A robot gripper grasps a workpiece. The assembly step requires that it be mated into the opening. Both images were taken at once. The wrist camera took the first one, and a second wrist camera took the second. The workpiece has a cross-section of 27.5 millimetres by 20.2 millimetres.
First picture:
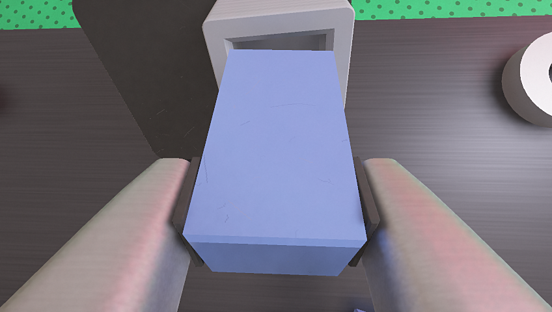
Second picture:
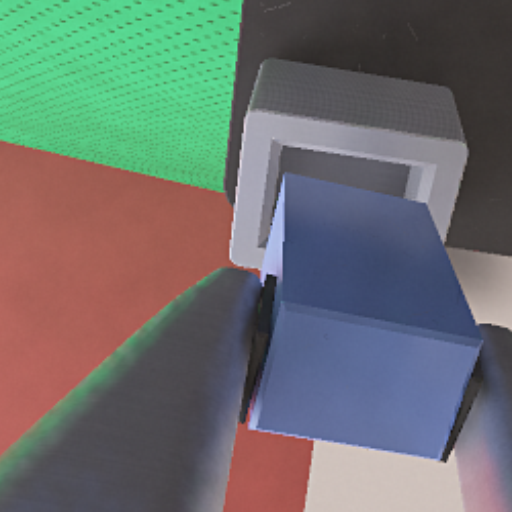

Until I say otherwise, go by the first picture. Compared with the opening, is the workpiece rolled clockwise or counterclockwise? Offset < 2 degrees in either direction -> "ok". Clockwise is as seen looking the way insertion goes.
clockwise
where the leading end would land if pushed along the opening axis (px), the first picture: (280, 68)
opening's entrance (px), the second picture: (344, 207)
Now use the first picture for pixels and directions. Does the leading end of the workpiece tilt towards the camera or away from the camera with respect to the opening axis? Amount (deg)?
9 degrees towards
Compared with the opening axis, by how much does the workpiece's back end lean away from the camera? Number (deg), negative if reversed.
9
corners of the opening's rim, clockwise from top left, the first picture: (231, 44), (327, 36), (324, 98), (243, 104)
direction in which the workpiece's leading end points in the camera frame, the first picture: [0.03, -0.80, 0.60]
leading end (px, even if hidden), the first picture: (280, 79)
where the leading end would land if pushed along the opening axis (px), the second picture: (343, 214)
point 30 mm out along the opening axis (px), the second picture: (342, 295)
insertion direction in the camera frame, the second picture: [0.00, -0.49, 0.87]
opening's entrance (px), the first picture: (281, 73)
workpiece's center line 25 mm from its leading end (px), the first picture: (278, 144)
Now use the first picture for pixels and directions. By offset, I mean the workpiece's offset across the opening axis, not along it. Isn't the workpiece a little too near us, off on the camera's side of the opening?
Yes
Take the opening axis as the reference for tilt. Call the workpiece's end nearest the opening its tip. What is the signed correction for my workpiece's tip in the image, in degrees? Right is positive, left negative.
-2°
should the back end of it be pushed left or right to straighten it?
right
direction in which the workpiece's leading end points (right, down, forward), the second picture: [-0.07, -0.37, 0.93]
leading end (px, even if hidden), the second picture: (343, 234)
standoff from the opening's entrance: 7.3 mm
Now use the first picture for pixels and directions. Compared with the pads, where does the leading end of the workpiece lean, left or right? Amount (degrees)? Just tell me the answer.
2 degrees right
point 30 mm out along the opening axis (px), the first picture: (283, 132)
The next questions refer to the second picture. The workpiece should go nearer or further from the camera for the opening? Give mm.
Nearer, 1.8 mm.
